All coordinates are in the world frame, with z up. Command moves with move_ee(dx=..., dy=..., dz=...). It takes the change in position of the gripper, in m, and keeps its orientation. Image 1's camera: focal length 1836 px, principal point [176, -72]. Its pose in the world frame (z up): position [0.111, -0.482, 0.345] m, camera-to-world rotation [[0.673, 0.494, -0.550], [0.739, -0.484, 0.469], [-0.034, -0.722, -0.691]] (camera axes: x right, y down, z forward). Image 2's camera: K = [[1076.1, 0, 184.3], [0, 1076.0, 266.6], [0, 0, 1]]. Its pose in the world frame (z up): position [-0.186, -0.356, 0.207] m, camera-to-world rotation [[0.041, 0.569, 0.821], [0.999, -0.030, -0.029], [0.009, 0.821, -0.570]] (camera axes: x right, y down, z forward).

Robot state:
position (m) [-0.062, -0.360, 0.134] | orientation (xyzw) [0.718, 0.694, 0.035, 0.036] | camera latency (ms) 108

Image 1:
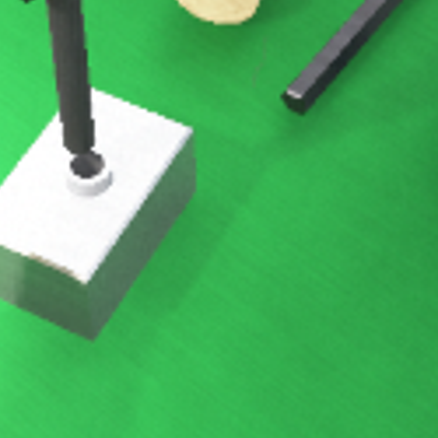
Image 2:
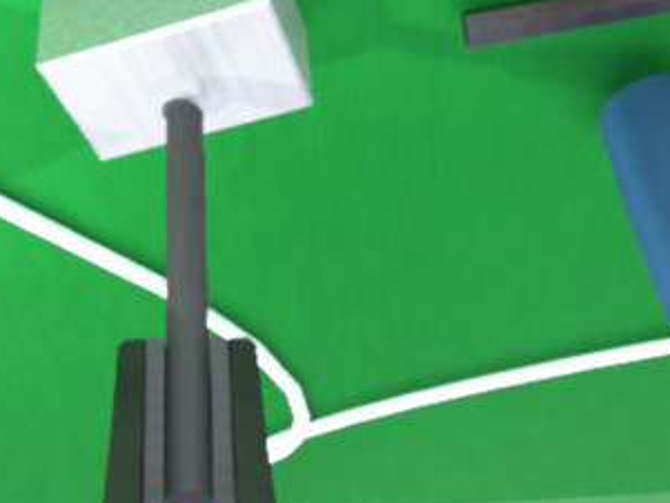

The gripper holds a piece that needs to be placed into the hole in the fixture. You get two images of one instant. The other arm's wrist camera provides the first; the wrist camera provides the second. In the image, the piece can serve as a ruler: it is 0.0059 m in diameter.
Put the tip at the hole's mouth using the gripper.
move_ee(dx=0.003, dy=-0.001, dz=-0.003)
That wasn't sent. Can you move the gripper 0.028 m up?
move_ee(dx=0.000, dy=0.000, dz=0.028)
